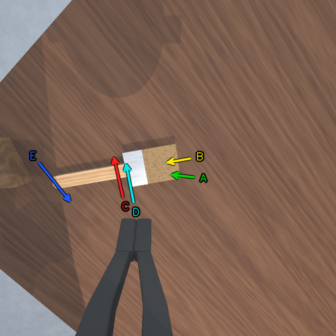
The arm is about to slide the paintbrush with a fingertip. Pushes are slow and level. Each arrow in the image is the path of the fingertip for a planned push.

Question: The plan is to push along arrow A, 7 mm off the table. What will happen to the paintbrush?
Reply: It slides along with almost no turn.
